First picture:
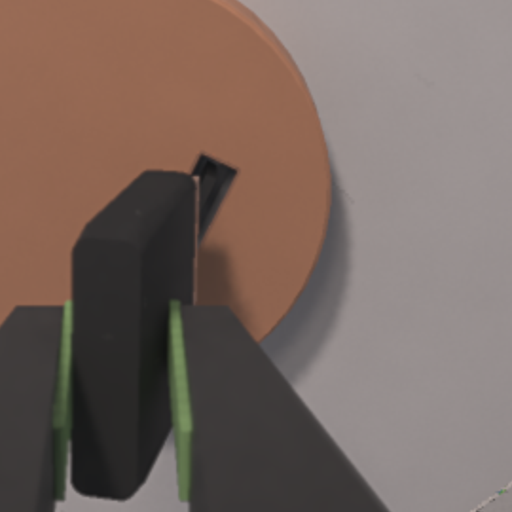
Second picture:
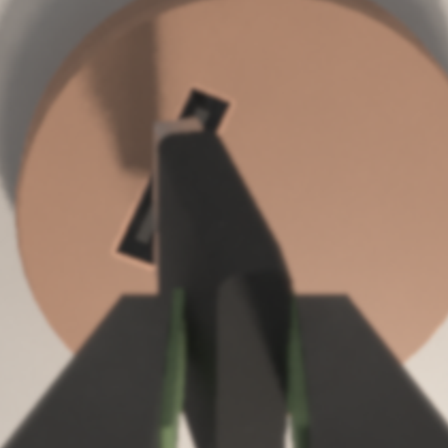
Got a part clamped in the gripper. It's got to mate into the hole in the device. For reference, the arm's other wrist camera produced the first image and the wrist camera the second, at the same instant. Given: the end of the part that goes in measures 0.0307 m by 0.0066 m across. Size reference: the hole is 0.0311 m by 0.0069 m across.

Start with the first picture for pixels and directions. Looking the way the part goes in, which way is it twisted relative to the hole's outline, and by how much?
Counterclockwise, 25°
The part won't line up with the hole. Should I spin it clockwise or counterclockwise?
Spin it 25° clockwise.
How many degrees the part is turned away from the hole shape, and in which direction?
25° counterclockwise
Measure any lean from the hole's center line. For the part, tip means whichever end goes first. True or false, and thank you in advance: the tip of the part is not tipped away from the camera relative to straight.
False
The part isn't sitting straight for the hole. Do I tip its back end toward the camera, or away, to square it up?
Away
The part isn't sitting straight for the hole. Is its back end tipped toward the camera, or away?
Toward
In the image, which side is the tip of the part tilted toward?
Right
